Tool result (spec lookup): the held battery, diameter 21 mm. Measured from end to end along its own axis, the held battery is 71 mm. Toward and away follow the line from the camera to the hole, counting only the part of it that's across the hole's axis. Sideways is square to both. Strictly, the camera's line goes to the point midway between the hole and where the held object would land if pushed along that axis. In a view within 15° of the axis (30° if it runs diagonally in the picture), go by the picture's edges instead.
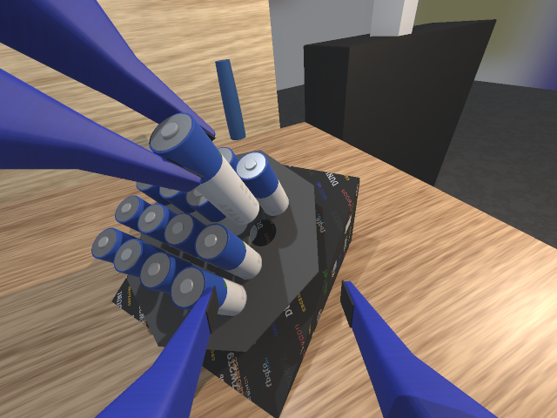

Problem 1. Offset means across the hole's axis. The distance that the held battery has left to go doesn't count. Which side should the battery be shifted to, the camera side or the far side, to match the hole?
The camera side, 3.3 mm.

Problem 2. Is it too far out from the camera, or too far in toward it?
Too far out from the camera, 3.3 mm.

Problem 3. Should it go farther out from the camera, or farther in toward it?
Farther in toward the camera, 3.3 mm.
